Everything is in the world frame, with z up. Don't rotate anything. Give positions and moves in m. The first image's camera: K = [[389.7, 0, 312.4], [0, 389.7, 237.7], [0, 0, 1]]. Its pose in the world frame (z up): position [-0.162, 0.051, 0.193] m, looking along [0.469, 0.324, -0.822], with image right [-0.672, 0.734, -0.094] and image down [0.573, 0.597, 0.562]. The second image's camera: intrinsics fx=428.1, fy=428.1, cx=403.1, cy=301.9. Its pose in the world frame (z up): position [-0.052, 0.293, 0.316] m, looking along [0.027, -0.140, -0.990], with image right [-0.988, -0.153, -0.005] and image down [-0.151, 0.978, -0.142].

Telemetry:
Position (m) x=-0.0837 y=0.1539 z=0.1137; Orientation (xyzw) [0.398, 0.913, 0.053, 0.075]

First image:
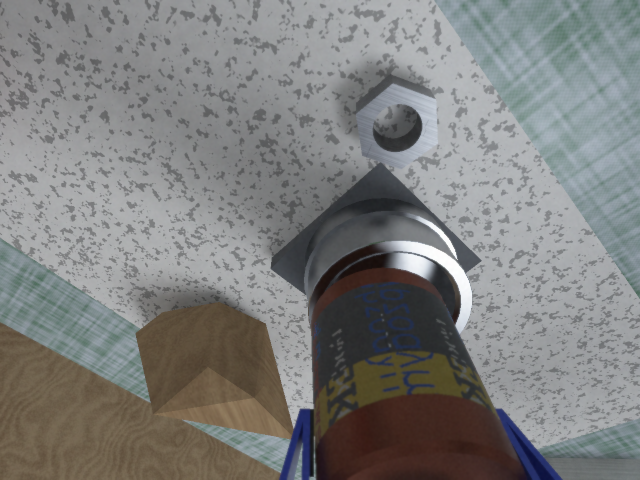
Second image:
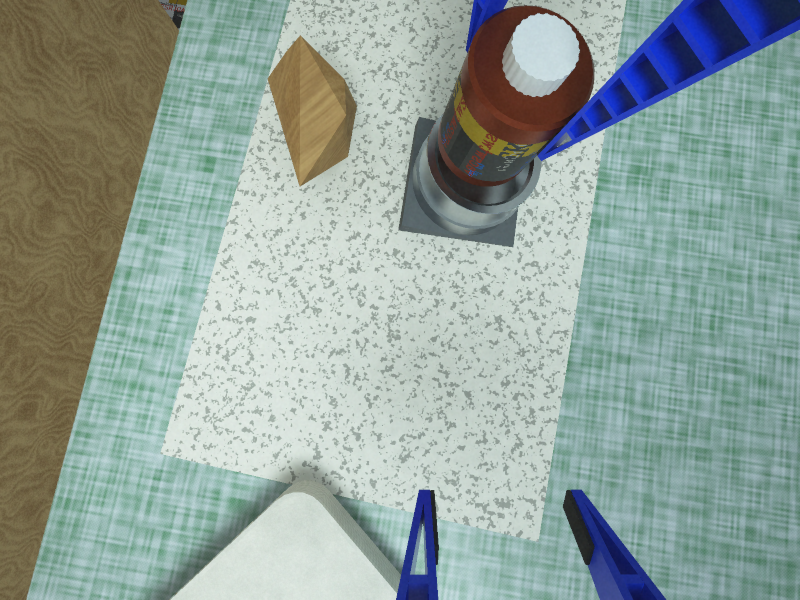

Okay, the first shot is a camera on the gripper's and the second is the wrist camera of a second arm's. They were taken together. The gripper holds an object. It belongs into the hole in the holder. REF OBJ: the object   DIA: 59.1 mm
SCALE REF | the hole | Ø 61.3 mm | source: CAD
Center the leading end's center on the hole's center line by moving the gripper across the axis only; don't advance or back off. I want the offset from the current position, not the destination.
x=-0.0038 y=0.0060 z=-0.0006
